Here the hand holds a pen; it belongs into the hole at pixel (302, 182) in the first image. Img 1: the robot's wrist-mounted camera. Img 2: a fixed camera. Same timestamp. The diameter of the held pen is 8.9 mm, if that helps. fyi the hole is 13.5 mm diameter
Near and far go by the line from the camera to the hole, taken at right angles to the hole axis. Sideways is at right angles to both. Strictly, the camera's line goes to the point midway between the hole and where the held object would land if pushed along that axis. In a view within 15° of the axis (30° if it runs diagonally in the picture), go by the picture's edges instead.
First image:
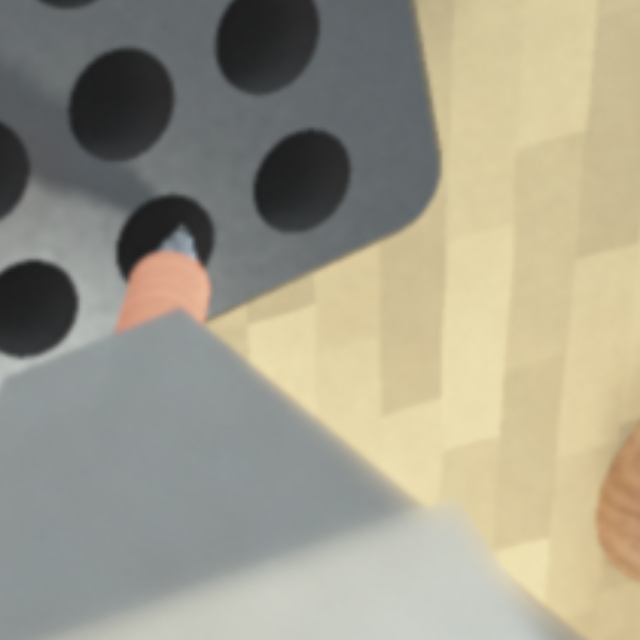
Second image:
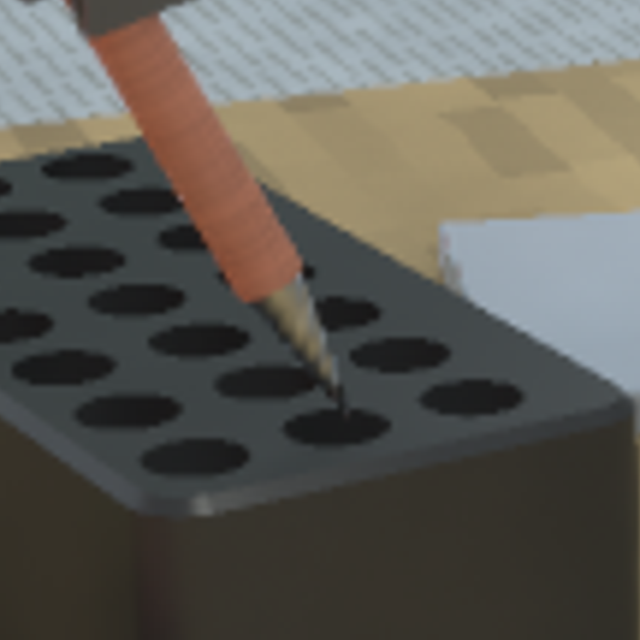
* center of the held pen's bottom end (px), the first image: [182, 228]
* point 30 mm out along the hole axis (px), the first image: [431, 255]
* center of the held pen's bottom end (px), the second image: [350, 417]
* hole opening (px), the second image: [471, 397]
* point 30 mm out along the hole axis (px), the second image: [466, 173]
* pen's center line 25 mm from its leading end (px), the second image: [256, 255]
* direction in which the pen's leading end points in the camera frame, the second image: [0.40, 0.82, 0.41]
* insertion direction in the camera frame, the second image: [-0.02, 0.95, 0.31]
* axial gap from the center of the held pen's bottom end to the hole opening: 0.3 mm
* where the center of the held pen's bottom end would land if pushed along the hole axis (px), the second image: [350, 420]
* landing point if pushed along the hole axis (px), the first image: [181, 227]
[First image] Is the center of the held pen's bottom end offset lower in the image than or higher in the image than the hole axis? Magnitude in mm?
12.7 mm lower
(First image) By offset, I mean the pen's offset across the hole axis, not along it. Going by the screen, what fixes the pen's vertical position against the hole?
Bring it higher
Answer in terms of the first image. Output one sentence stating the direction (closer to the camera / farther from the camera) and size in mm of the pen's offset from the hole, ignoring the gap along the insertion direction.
The pen is 10.7 mm closer to the camera.
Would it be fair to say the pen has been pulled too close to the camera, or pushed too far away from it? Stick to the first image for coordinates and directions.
pulled
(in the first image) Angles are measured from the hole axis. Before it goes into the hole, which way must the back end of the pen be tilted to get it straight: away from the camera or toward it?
The back end must be tilted 21° away from the camera.
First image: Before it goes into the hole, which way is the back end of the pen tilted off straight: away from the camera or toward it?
The back end is tilted 21° toward the camera.
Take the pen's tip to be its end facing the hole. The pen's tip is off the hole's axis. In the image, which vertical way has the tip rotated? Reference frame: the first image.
Up
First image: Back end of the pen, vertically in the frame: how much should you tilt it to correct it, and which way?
15°, up
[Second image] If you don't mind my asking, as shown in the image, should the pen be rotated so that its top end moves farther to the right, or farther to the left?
Its top end should move 26° farther to the right.
